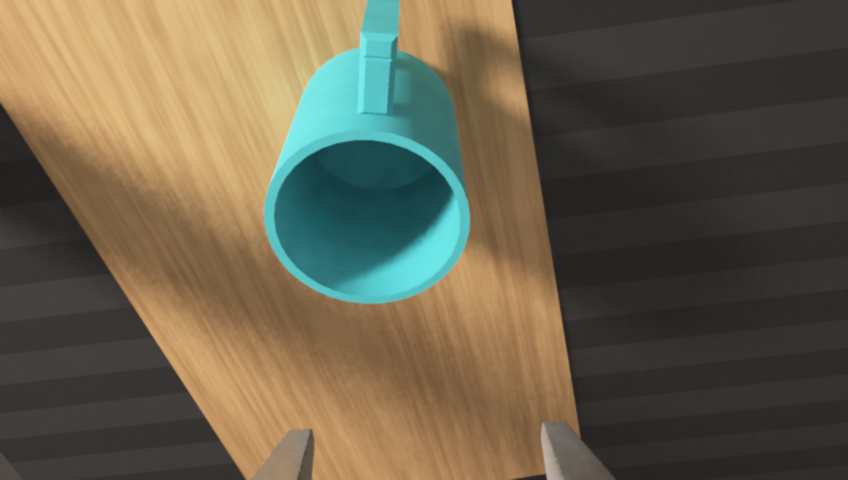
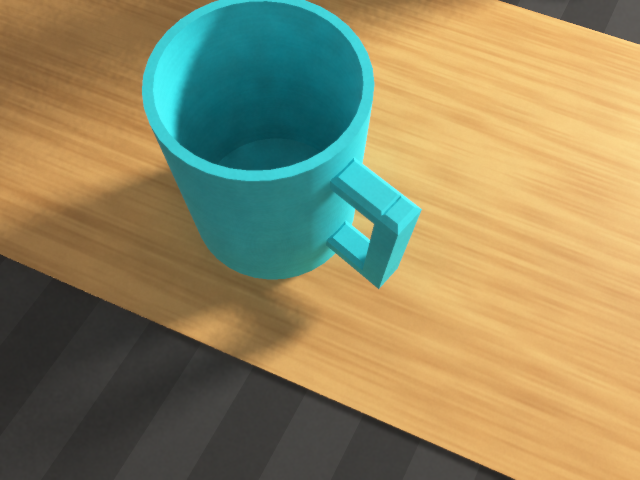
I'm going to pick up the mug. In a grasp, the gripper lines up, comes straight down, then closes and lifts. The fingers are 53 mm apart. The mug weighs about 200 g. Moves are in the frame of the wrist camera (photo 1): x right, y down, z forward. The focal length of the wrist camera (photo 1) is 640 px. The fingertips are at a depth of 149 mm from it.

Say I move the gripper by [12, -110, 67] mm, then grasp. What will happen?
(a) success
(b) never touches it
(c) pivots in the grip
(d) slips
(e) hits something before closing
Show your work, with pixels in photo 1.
Open fingertips: [383, 47] and [540, 42]
Their height above the table: 66 mm
Way in: a finger hits the mug at [382, 49].
Answer: e
